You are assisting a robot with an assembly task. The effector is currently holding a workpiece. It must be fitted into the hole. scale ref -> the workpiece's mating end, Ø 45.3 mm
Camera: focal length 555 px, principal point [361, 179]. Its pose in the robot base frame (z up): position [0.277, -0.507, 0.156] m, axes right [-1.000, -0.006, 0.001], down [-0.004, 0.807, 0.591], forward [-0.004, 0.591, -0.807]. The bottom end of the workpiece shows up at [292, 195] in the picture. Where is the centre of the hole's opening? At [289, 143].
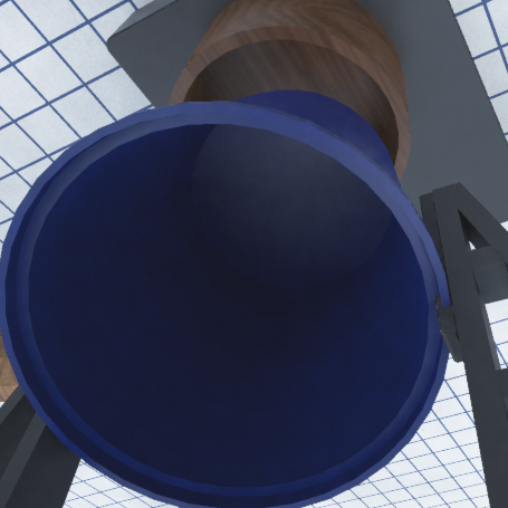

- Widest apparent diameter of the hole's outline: 220 px
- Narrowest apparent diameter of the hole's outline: 183 px
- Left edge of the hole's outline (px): [179, 123]
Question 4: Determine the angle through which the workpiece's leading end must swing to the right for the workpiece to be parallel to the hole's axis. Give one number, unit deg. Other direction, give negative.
-6
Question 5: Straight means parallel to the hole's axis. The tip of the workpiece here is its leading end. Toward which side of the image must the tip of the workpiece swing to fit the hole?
Left
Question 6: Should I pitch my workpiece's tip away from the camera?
No.
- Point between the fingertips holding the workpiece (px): [272, 255]
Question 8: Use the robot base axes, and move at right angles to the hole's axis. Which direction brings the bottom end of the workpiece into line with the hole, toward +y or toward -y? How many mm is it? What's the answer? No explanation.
-y, 5 mm
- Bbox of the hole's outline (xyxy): [179, 40, 398, 225]
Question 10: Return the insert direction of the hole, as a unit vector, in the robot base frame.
[0.00, 0.00, -1.00]
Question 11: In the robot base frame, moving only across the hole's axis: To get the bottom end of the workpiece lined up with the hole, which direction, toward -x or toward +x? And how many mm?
+x, 2 mm
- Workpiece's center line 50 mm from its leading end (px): [236, 305]
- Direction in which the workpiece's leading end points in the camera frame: [0.03, -0.26, 0.97]
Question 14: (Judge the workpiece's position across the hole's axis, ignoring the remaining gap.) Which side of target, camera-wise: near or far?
Far.
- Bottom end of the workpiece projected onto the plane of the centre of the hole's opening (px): [298, 160]
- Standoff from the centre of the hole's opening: 13 mm
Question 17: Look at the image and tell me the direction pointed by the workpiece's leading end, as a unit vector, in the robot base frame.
[-0.03, 0.36, -0.93]
